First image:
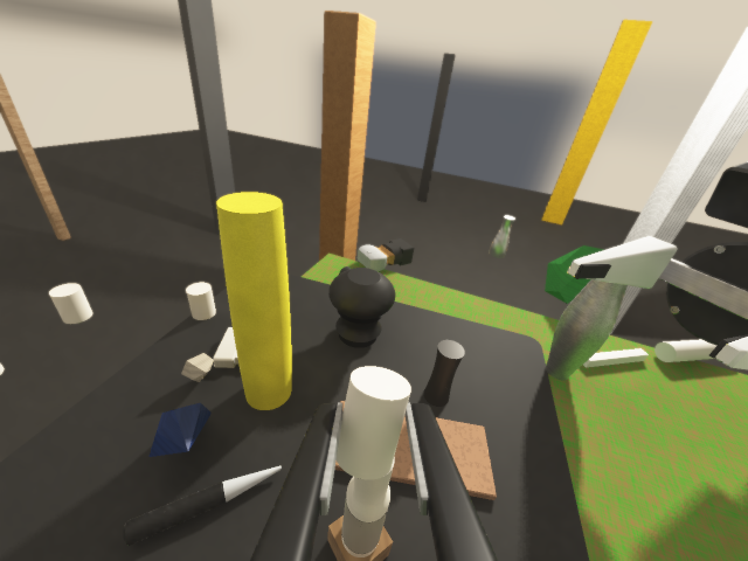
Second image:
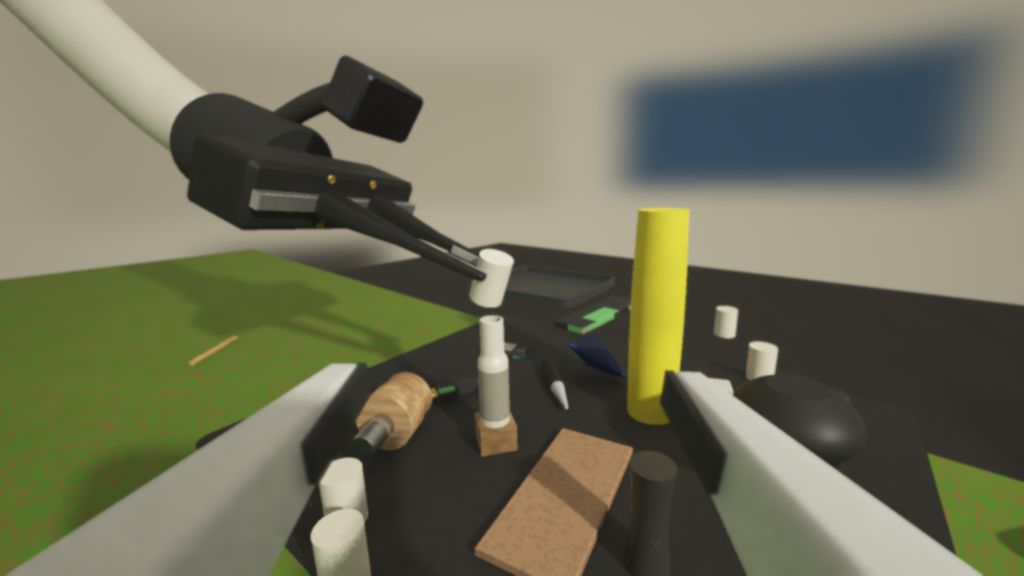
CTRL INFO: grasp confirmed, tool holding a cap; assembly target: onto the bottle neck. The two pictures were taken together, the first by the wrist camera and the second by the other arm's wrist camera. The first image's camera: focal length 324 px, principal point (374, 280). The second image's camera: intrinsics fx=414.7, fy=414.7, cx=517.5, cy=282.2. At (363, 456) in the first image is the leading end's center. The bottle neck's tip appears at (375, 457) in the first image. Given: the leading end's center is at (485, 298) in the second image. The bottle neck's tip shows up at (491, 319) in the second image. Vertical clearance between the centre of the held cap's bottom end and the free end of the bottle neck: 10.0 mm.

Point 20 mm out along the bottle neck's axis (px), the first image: (383, 422)
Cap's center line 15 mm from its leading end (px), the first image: (373, 414)
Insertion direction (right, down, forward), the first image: [-0.11, 0.84, 0.53]
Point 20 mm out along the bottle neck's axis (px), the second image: (489, 283)
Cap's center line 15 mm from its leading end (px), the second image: (491, 275)
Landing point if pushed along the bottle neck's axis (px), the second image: (486, 315)
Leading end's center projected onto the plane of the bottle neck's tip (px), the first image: (360, 473)

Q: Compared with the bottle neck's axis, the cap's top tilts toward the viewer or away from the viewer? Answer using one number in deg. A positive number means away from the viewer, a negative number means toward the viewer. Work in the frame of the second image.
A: -14.6

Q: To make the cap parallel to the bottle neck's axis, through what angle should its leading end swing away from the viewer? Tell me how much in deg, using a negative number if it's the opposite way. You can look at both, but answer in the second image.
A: -14.6

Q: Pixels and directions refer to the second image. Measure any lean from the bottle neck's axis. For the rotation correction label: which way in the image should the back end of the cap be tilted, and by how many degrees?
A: Left, 15.4°

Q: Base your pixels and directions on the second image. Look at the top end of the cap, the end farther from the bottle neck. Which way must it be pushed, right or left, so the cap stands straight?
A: Left

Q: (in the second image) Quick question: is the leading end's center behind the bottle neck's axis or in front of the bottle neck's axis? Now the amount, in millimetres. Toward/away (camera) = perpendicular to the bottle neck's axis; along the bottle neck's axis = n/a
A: 6.8 mm behind

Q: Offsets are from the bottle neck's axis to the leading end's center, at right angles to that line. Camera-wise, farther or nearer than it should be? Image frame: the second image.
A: Farther

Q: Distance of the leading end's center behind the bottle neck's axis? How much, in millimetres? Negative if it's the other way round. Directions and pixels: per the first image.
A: -6.2

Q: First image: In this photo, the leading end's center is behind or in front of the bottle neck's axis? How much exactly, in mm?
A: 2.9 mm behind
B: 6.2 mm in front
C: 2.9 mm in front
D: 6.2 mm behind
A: B

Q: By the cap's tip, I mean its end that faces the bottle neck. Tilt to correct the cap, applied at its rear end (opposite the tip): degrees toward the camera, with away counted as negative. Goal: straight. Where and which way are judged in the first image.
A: 21.0°

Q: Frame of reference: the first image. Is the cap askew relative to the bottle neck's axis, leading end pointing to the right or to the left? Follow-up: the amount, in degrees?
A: 2.5° left
